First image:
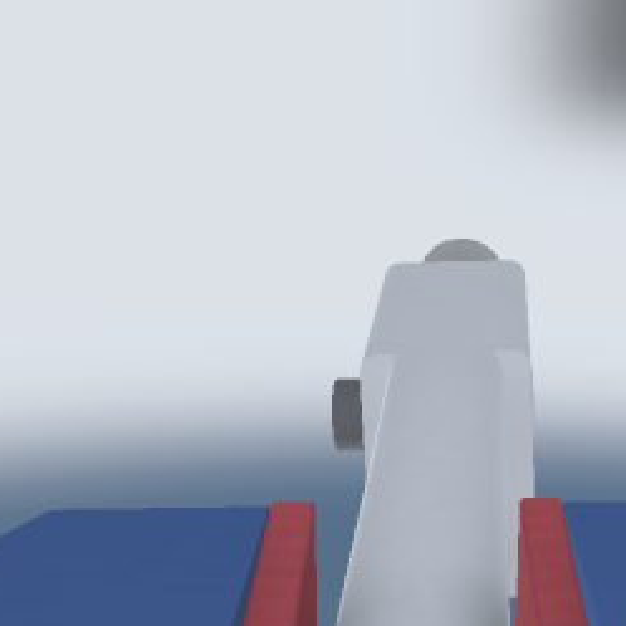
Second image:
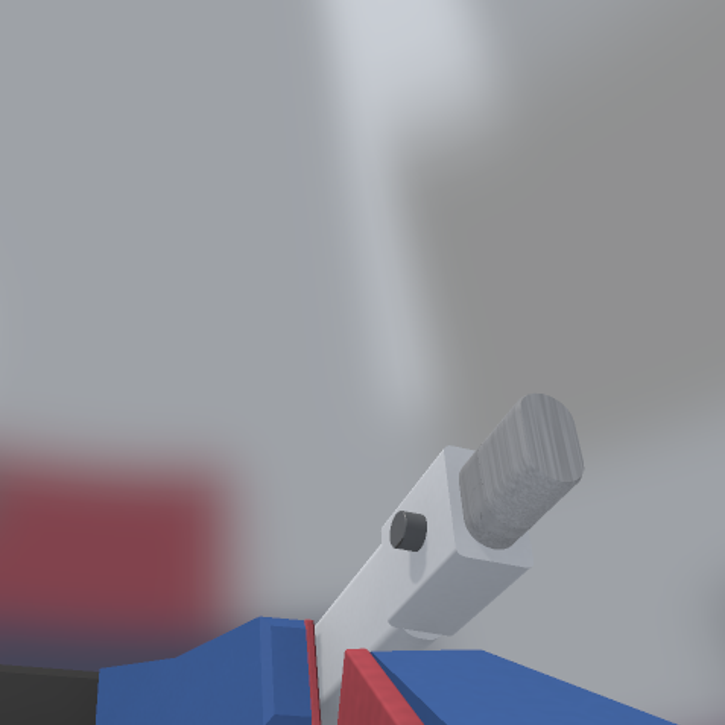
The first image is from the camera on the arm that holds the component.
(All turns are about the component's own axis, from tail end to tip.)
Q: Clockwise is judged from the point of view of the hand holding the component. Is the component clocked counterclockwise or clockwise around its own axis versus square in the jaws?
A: Counterclockwise

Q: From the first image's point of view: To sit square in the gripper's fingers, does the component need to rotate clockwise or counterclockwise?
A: Clockwise

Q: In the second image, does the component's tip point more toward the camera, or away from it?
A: Toward

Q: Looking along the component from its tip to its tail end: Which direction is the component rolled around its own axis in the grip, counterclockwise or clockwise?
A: Clockwise
